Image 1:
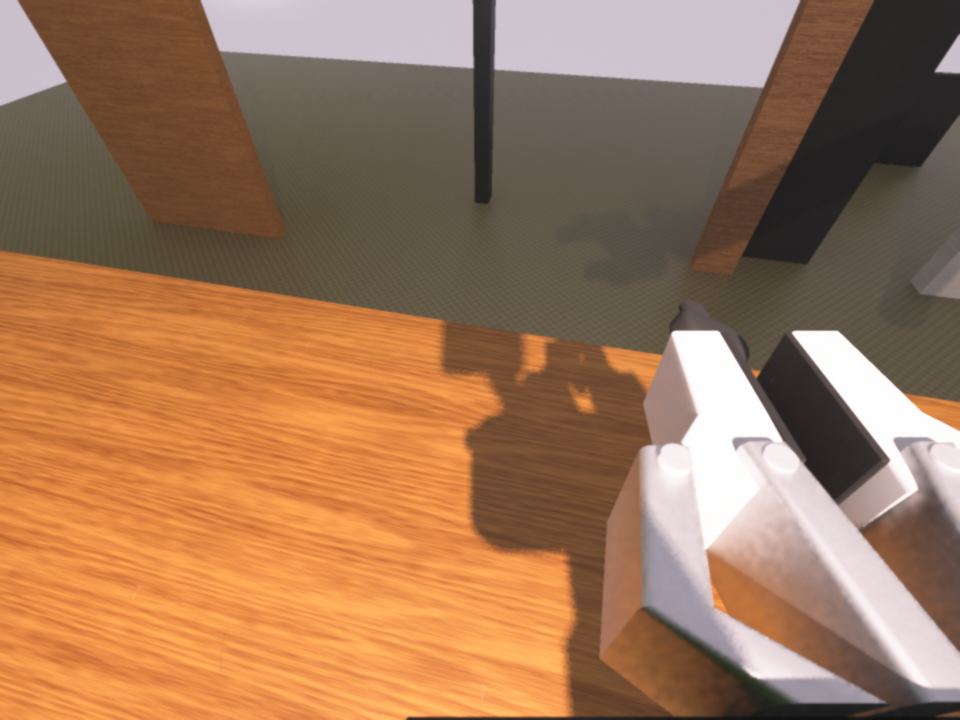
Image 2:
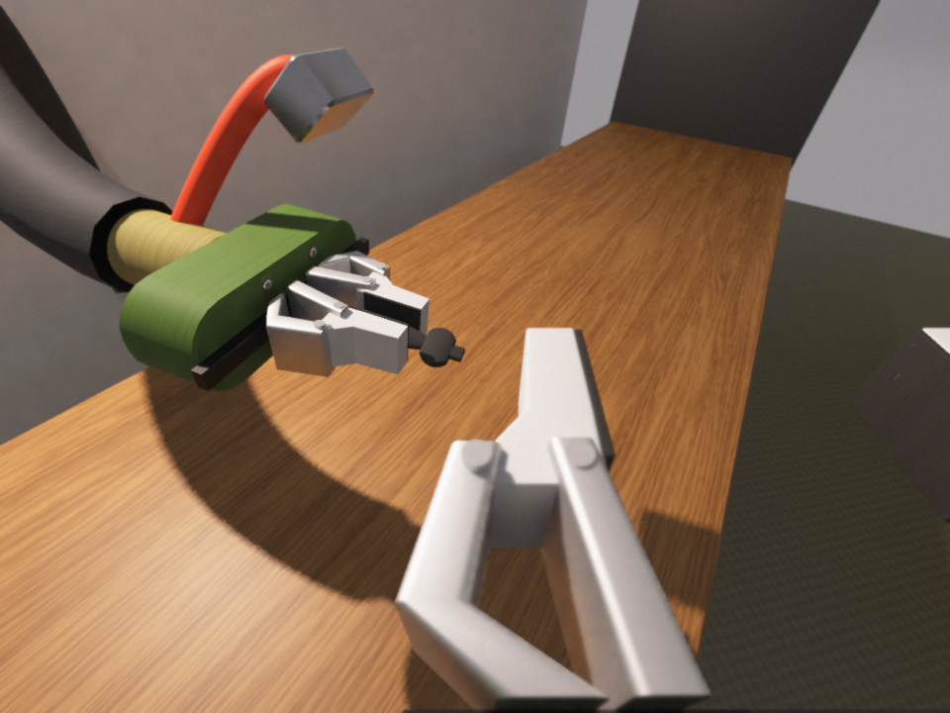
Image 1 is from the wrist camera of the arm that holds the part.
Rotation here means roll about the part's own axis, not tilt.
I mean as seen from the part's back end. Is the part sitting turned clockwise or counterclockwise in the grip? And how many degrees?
clockwise, 25 deg
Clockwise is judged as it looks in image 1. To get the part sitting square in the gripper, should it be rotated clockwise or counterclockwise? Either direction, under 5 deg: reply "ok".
counterclockwise
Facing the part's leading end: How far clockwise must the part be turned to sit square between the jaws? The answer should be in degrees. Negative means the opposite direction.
25
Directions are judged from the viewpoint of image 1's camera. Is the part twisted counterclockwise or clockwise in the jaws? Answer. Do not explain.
clockwise
